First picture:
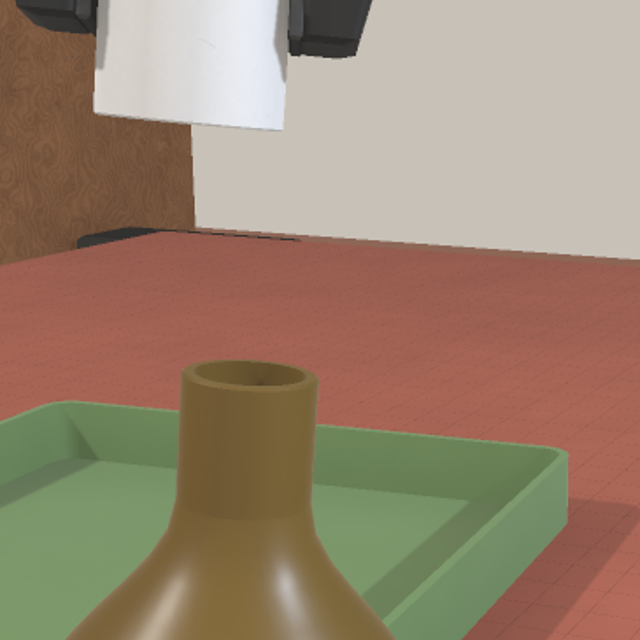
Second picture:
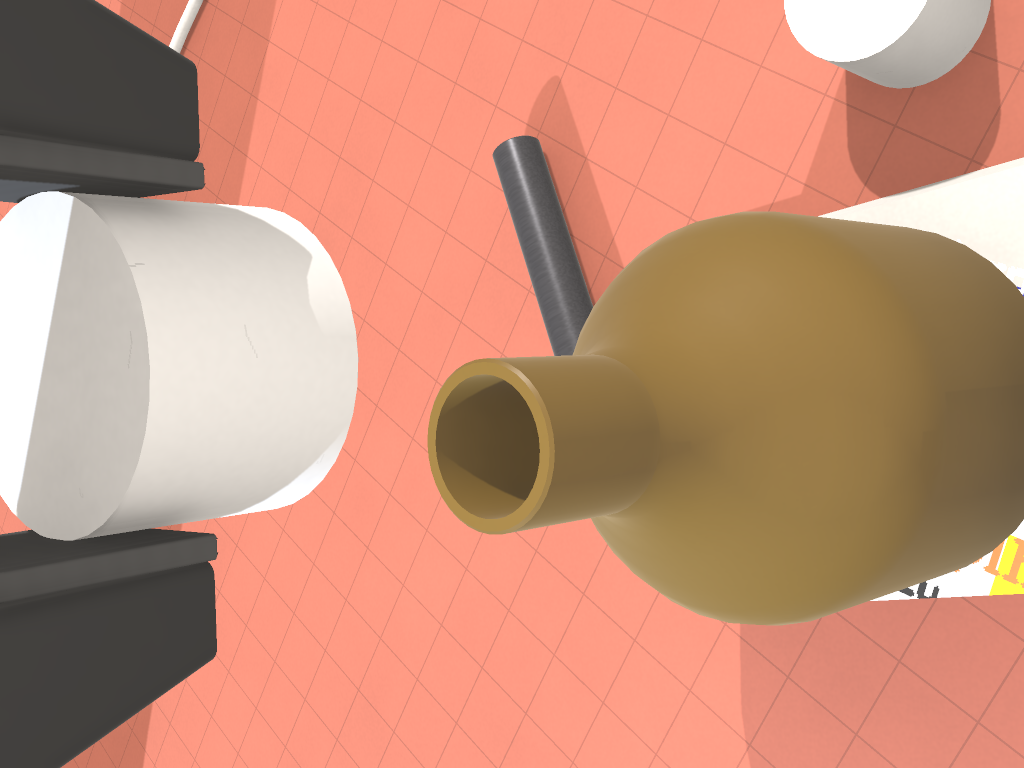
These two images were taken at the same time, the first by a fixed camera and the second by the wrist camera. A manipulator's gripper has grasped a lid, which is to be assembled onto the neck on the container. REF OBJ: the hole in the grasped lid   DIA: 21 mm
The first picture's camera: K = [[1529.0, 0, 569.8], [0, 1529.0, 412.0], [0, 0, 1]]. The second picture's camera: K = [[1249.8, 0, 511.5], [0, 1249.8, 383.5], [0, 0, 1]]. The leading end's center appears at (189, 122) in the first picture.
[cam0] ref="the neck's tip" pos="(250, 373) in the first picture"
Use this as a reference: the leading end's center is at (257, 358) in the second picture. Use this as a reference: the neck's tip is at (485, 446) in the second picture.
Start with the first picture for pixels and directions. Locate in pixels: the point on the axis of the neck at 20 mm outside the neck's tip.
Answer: (257, 233)

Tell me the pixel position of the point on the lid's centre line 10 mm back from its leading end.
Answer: (193, 50)

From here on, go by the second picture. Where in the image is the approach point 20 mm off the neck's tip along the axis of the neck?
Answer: (342, 462)

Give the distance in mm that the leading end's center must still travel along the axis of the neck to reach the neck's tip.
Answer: 34.1 mm

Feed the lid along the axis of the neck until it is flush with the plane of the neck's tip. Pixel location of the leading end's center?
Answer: (525, 351)

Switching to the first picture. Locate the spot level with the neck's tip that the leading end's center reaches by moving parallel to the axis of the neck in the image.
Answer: (180, 359)

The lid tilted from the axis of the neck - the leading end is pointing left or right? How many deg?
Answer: 1° left

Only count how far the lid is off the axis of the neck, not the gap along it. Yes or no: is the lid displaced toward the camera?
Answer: No

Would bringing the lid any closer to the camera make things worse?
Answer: No

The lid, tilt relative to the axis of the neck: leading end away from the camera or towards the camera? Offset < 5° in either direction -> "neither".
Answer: neither

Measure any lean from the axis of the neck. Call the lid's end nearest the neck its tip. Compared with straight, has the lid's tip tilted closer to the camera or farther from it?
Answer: Closer to the camera.
